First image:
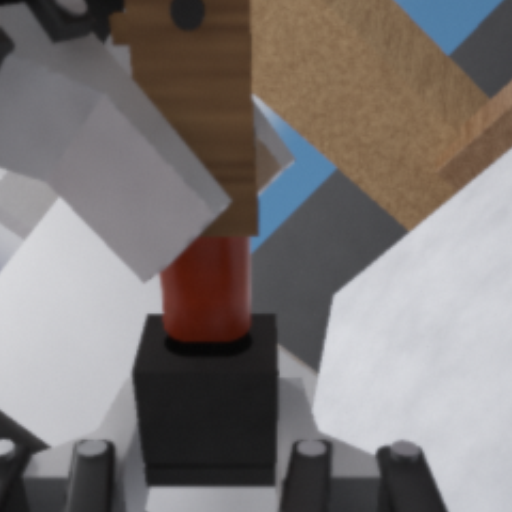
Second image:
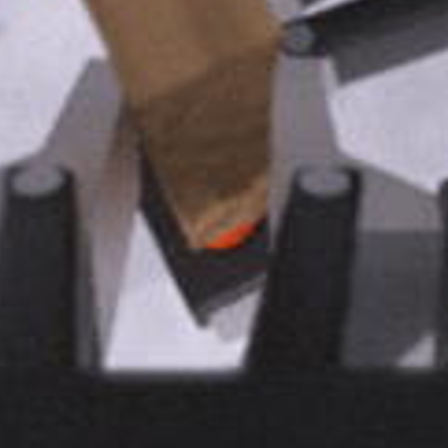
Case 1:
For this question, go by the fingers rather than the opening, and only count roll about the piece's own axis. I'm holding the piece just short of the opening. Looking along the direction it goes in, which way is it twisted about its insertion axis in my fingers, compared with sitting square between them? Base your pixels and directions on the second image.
Counterclockwise
